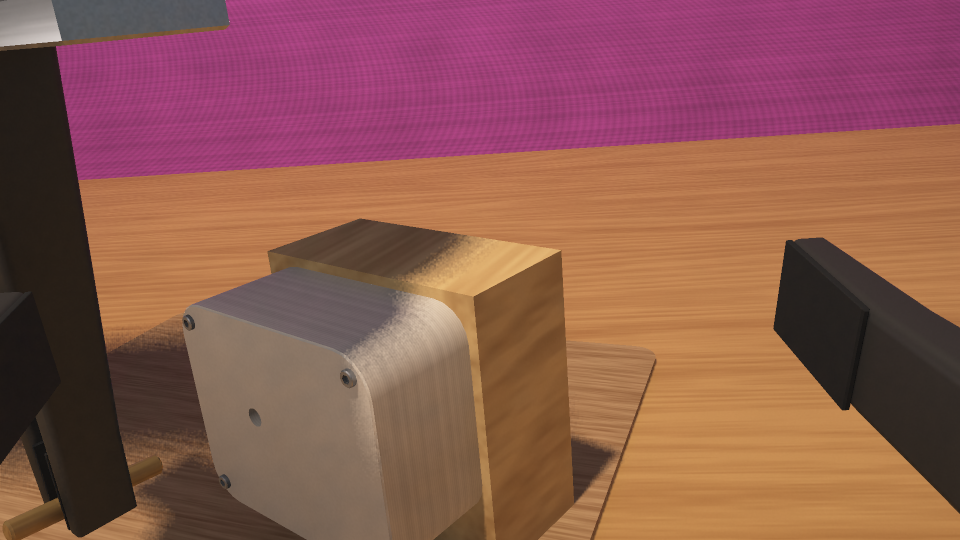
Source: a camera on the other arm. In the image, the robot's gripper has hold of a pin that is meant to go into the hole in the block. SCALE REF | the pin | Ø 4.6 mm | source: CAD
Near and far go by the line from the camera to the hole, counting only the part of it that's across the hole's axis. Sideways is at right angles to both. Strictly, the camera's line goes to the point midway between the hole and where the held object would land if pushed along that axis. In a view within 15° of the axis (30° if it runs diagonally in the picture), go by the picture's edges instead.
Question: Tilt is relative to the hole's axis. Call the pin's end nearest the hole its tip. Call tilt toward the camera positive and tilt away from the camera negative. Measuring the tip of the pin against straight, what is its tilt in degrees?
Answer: -6.9°
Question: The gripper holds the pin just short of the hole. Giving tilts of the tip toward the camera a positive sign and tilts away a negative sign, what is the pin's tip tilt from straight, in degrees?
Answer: -6.9°
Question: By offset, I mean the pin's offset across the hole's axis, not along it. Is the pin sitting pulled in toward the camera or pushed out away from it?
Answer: Pulled in toward the camera, 1.0 mm.
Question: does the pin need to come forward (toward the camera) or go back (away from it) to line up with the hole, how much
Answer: back, 1.0 mm
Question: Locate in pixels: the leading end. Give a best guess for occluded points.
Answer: [158, 463]
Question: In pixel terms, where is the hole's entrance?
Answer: [254, 417]
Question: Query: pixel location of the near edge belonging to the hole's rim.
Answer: [259, 415]
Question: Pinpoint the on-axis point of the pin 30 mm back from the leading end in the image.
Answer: [20, 527]
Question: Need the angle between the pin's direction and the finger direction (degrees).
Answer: 83.9 deg
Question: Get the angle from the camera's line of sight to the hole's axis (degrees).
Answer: 63.3 deg
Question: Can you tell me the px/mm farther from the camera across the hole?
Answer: 1.9
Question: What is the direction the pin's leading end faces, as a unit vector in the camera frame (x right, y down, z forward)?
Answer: [0.57, -0.22, 0.79]
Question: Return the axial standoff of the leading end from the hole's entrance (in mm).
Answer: 26.3 mm
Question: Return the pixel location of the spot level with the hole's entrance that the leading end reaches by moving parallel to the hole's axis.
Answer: [254, 412]
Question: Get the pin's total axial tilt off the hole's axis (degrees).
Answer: 7.6 deg
